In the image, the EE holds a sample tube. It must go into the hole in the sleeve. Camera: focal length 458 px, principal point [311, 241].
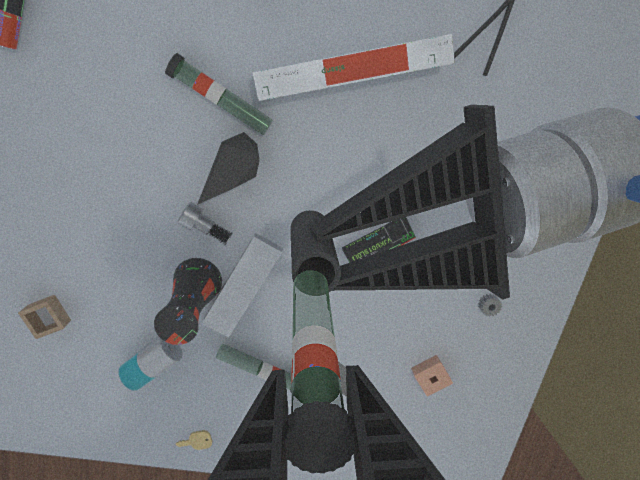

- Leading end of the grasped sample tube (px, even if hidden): [310, 284]
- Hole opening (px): [316, 274]
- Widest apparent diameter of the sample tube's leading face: 31 px
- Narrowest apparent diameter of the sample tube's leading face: 27 px
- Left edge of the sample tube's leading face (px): [295, 286]
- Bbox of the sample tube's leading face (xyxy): [294, 271, 325, 298]
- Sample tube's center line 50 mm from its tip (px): [313, 344]
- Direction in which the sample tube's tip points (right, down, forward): [-0.03, -0.38, 0.93]
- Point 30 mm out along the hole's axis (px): [320, 303]
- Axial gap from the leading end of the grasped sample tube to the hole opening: 11.2 mm
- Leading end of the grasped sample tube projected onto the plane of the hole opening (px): [309, 274]
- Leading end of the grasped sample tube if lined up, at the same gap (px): [318, 284]
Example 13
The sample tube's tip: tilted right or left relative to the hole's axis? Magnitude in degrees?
Right, 1°
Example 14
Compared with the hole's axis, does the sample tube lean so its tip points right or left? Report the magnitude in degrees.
Right, 1°
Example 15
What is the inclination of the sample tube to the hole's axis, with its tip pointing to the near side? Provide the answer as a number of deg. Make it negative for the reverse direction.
0
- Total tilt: 1°
